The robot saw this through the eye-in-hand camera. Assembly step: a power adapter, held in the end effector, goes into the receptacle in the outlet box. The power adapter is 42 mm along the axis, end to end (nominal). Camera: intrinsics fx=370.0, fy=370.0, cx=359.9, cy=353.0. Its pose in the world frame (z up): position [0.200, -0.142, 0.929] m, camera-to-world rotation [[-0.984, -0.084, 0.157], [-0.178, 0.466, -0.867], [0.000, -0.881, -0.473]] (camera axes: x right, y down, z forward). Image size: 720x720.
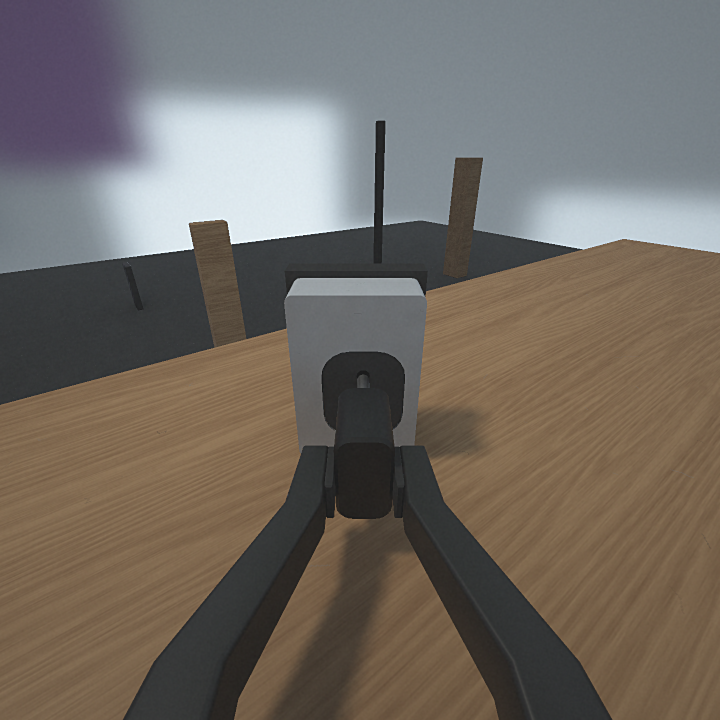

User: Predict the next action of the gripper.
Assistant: It's lined up and straight, so guide it straight in.
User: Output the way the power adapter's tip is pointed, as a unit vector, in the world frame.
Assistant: [0.18, -0.98, 0.00]
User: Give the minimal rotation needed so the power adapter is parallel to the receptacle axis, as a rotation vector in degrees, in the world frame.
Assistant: [0, 0, 0]
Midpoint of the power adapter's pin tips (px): (363, 399)
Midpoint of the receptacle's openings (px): (363, 396)
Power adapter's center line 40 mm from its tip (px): (364, 477)
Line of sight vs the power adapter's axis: 35 degrees
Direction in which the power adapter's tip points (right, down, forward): [0.00, -0.47, 0.88]
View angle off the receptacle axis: 35 degrees
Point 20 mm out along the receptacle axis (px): (363, 429)
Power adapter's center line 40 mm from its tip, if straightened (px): (364, 477)
